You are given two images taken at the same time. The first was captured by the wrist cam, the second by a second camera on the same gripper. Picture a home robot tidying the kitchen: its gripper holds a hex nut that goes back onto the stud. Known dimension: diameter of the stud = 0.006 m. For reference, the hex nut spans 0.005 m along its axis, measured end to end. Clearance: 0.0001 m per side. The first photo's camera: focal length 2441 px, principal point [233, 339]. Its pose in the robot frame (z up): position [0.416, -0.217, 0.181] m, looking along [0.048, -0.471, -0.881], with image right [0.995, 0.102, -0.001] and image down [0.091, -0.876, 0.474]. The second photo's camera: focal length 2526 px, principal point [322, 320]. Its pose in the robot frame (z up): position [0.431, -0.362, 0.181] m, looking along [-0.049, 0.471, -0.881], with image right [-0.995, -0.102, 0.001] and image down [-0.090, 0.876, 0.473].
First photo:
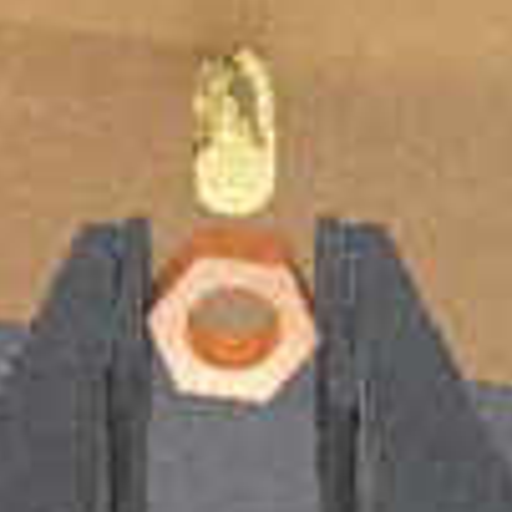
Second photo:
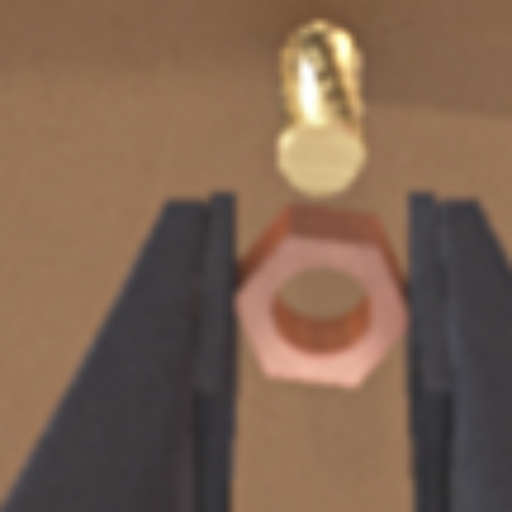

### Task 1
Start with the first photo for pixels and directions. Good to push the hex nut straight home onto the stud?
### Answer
Yes. It's lined up and straight, so slide it straight on.

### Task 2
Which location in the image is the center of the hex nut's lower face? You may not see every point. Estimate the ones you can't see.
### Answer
[233, 293]

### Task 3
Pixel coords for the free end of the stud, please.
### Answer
[234, 179]

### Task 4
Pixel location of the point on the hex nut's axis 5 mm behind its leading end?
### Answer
[233, 329]

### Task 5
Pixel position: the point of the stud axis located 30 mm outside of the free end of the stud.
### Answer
[234, 384]

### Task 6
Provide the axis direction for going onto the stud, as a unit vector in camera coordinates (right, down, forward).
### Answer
[0.00, -0.47, 0.88]

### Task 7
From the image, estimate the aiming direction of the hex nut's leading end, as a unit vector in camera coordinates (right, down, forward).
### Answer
[0.00, -0.47, 0.88]

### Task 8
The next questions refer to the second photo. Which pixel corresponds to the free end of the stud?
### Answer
[320, 158]

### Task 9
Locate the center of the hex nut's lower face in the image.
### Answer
[322, 274]

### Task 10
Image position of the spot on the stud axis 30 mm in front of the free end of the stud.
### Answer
[321, 373]

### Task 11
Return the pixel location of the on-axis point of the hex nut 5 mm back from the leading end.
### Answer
[322, 311]

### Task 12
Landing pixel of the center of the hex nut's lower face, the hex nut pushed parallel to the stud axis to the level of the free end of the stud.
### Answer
[322, 157]

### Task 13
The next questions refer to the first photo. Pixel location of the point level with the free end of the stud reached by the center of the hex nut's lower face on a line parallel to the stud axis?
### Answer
[233, 181]

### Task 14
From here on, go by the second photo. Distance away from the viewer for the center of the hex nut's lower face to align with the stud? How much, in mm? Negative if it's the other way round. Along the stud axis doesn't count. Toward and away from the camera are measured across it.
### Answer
0.1

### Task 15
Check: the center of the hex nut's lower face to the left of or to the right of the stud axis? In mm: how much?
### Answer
0.1 mm right
